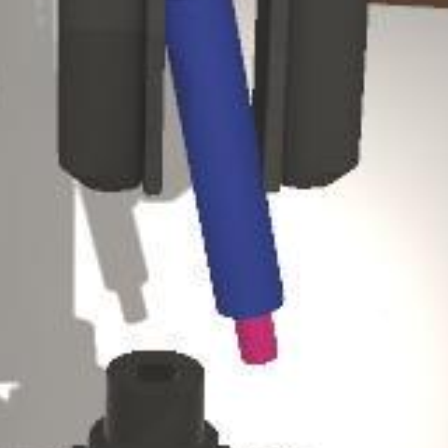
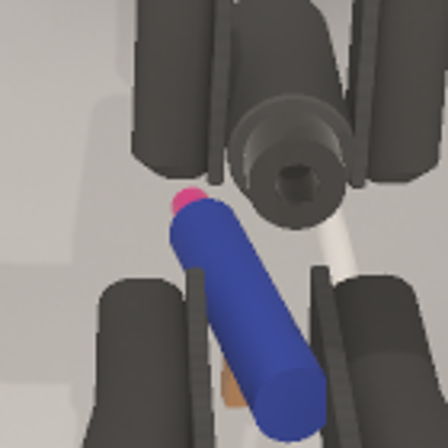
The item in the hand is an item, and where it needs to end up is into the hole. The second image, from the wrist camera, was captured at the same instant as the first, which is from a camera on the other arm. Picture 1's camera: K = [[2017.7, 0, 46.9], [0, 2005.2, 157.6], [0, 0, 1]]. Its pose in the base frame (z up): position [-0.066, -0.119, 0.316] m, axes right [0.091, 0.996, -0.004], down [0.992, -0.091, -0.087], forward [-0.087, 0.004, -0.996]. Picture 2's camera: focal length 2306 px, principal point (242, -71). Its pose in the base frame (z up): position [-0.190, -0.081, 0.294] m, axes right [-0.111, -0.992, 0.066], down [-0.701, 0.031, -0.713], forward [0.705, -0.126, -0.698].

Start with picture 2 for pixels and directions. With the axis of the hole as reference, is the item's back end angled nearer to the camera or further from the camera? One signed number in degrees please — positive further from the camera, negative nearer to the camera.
2.3
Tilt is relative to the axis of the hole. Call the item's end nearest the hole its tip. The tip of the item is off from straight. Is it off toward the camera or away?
toward
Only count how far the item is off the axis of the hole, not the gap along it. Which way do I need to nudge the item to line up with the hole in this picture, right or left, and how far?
Right, 9.7 mm
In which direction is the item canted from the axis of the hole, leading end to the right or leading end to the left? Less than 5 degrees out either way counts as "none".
left
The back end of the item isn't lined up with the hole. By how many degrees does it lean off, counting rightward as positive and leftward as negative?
+11.1°
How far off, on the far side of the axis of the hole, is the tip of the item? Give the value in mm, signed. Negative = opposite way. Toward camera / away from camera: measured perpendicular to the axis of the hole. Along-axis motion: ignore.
0.5
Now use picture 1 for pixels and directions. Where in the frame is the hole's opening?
(155, 371)
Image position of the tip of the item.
(259, 356)
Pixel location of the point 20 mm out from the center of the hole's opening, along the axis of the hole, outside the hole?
(160, 165)
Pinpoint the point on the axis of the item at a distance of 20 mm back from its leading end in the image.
(223, 154)
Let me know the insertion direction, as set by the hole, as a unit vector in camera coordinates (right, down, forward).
[0.00, 0.93, 0.37]
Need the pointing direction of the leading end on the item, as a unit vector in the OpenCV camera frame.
[0.20, 0.91, 0.35]
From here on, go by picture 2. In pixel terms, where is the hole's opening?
(296, 184)
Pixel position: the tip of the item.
(190, 204)
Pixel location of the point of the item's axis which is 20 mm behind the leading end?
(244, 309)
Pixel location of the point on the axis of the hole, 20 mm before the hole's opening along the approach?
(313, 285)
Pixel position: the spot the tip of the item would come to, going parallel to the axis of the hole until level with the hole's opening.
(189, 202)
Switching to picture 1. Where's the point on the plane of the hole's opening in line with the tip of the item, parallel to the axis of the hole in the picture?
(259, 361)
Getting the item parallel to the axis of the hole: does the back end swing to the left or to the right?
right
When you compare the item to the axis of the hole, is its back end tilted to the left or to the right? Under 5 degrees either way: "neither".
left
